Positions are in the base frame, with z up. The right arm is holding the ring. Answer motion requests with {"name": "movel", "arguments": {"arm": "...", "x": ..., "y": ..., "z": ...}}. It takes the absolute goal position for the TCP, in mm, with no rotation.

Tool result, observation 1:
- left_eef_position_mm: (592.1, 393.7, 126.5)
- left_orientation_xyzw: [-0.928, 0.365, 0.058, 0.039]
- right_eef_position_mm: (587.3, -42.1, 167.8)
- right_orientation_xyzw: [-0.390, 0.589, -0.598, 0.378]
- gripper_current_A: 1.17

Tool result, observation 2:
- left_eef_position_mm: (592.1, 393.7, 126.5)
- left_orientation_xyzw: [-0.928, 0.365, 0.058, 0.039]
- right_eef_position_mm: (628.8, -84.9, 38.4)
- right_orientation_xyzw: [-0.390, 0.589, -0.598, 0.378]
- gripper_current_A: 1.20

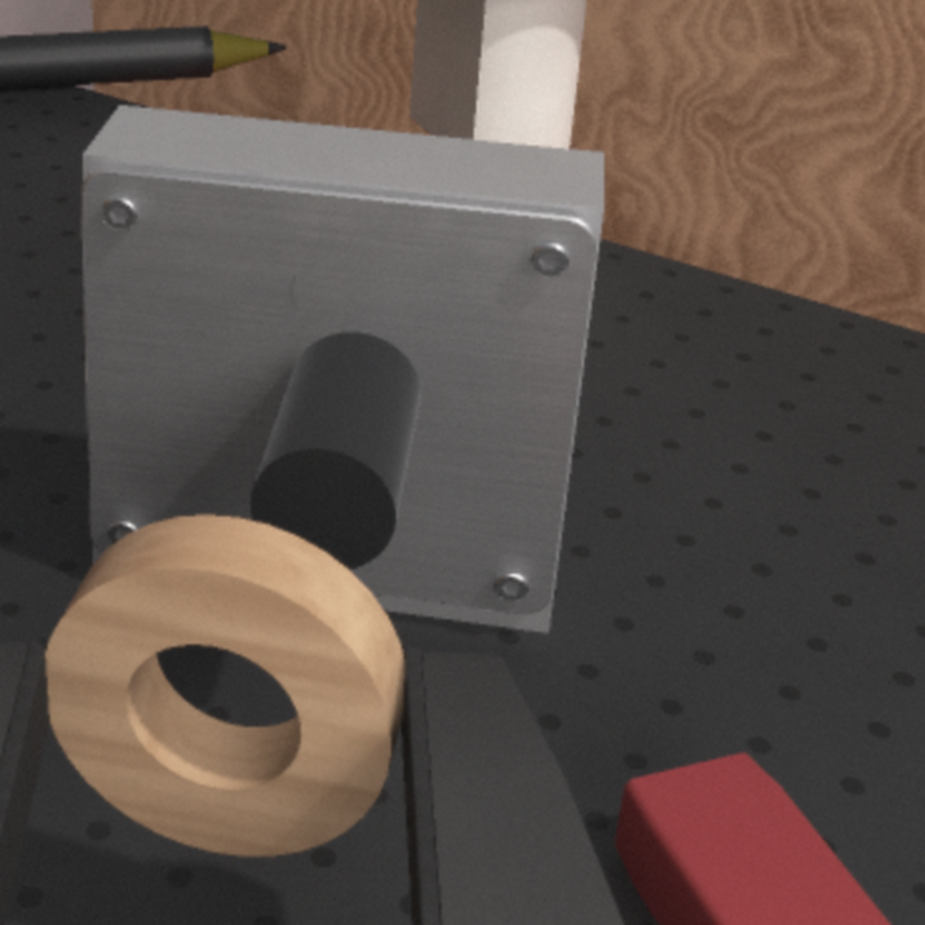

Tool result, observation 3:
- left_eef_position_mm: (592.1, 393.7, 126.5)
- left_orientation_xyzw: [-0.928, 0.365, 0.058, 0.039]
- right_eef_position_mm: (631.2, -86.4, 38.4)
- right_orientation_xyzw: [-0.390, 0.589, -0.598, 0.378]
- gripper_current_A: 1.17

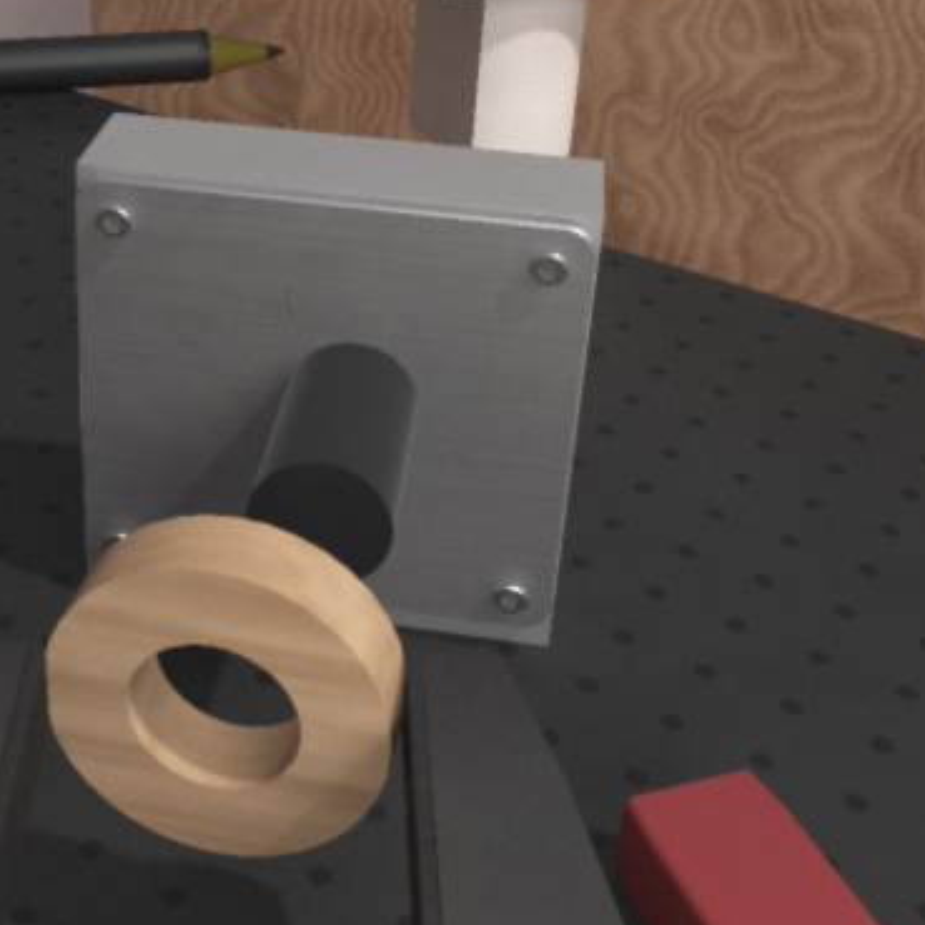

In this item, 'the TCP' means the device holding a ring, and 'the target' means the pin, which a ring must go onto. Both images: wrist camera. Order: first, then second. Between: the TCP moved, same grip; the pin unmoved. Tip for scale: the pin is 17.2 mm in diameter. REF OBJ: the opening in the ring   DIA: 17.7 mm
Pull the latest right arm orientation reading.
[-0.390, 0.589, -0.598, 0.378]

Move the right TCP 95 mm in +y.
{"name": "movel", "arguments": {"arm": "right", "x": 631.2, "y": 8.6, "z": 38.4}}
